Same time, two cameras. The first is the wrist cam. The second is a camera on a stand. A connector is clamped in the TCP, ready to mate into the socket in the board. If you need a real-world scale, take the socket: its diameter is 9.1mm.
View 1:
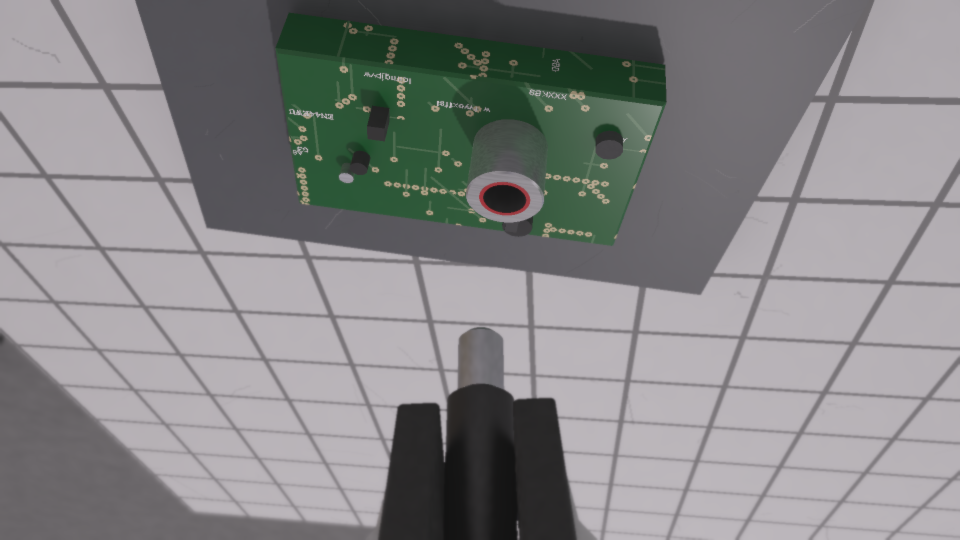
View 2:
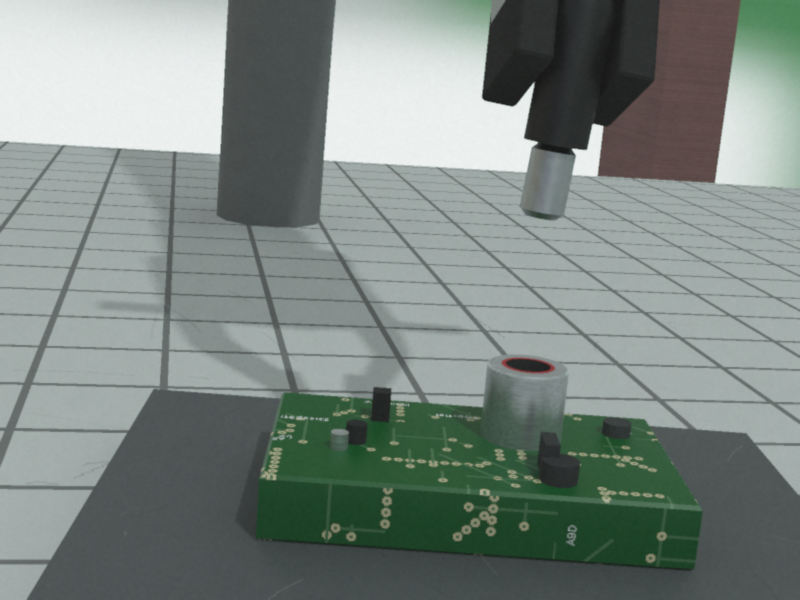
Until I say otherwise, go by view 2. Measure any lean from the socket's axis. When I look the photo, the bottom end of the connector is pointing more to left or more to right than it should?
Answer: left

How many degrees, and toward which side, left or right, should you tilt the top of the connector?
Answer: 5.2 degrees, left

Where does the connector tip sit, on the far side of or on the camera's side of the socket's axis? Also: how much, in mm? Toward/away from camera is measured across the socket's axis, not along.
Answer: camera's side, 4.6 mm

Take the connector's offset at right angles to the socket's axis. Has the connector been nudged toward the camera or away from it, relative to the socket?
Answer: Toward it

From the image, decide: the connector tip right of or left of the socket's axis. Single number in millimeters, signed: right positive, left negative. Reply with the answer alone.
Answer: -0.8

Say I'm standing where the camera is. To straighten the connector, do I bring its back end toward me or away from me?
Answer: Toward

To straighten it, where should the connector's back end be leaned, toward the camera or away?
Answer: It should be leaned toward the camera.
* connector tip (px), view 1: (480, 335)
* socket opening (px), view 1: (504, 199)
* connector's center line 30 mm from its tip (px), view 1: (480, 486)
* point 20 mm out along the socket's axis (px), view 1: (495, 277)
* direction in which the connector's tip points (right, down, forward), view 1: [0.00, -0.80, 0.60]
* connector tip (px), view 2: (540, 217)
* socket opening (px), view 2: (528, 365)
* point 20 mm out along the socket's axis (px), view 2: (538, 267)
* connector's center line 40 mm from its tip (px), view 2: (583, 4)
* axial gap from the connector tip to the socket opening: 30.6 mm
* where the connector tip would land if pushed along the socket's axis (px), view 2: (523, 371)
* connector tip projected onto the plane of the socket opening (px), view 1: (495, 211)

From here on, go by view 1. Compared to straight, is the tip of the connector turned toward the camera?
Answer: No

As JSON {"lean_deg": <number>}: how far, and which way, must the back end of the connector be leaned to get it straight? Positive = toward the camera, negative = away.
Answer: {"lean_deg": -2.0}

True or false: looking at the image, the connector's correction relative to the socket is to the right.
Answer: True

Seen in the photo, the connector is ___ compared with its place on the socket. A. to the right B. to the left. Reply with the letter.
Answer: B
